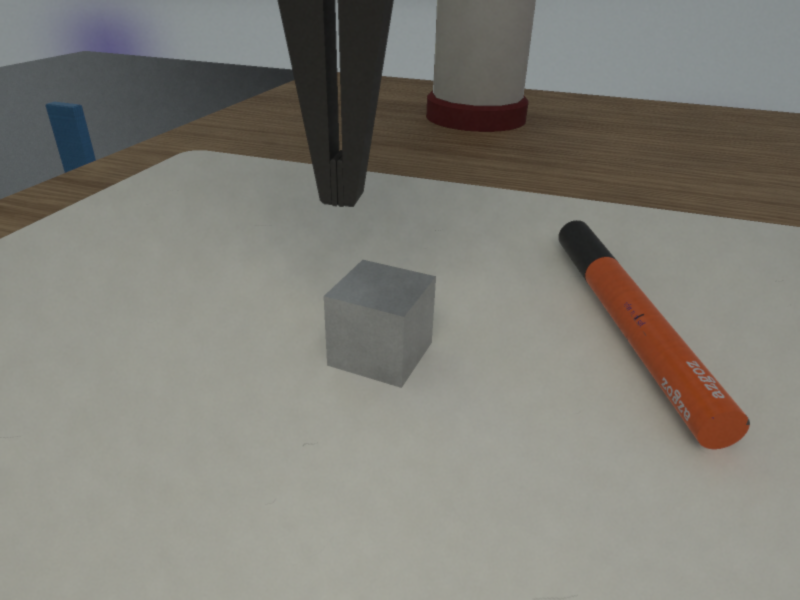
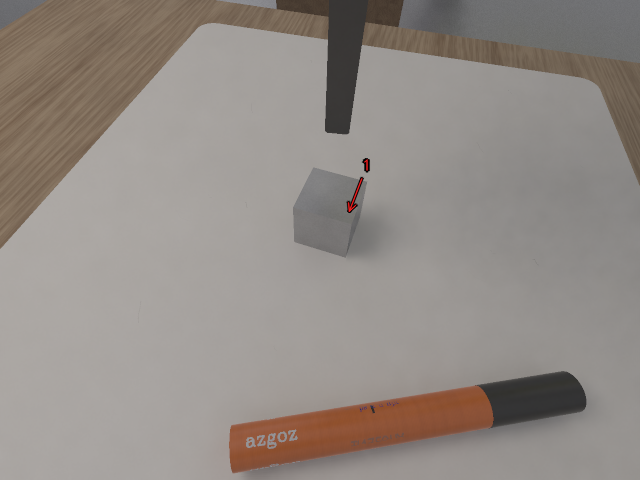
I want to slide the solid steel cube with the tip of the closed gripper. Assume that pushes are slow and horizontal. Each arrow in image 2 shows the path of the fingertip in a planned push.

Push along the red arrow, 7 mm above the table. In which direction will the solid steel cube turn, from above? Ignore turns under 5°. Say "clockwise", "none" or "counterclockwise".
clockwise

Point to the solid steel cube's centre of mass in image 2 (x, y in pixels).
[329, 212]
